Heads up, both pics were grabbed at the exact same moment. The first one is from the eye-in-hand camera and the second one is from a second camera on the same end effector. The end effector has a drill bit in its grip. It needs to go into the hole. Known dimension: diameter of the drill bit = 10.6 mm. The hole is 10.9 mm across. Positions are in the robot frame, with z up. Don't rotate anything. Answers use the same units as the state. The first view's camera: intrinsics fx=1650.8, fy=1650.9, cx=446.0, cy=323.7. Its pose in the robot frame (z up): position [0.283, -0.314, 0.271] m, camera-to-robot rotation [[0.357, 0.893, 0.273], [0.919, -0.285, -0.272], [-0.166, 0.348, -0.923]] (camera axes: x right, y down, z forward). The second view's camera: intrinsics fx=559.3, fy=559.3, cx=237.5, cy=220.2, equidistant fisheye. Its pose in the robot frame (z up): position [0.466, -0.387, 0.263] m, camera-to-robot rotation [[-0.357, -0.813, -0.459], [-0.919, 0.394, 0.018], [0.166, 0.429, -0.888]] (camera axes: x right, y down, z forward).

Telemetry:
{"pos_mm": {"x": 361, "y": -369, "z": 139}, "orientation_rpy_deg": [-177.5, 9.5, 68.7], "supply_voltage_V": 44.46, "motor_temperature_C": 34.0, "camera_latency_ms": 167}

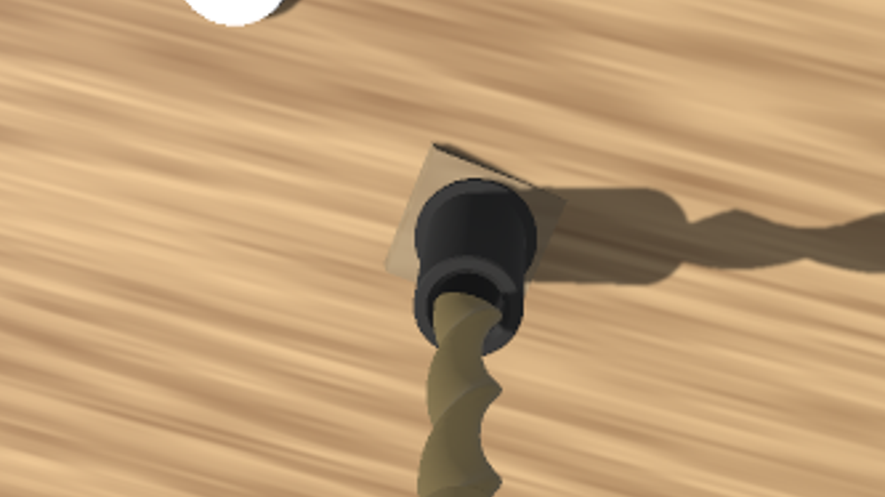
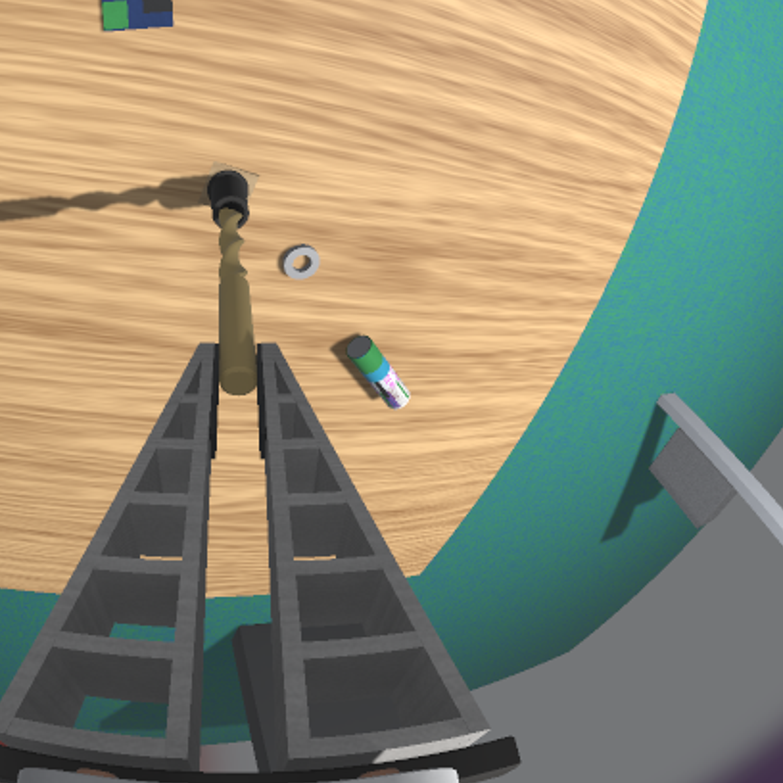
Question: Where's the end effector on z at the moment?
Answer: 139
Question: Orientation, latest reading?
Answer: [-177.5, 9.5, 68.7]
